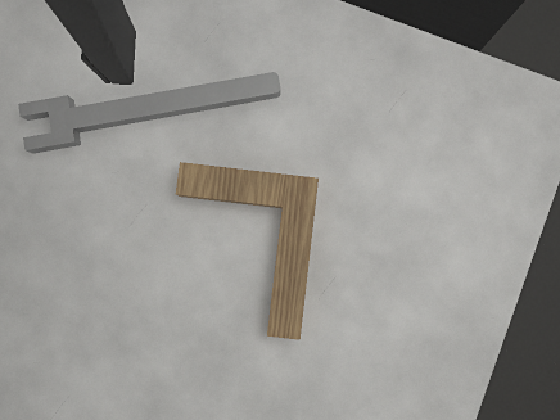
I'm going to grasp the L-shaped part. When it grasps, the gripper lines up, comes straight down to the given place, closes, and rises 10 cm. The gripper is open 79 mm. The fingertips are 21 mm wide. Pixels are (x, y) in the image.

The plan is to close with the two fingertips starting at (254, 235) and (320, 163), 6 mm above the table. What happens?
It's held firmly, and lifts cleanly.
